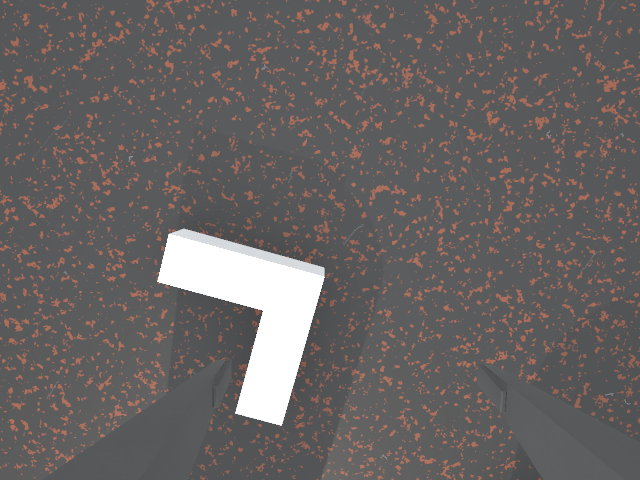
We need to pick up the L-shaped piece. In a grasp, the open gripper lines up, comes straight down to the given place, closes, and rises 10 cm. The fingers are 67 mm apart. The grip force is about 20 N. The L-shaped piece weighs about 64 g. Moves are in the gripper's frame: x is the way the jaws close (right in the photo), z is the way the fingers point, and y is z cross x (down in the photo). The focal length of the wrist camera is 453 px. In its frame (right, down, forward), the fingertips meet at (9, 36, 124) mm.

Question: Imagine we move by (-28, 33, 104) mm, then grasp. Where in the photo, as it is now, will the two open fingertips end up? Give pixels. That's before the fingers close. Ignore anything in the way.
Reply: (217, 345) and (349, 348)

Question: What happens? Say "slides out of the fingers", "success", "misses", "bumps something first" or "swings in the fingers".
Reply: success

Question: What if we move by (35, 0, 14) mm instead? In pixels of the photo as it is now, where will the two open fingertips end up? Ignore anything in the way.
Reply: (355, 351) and (576, 355)
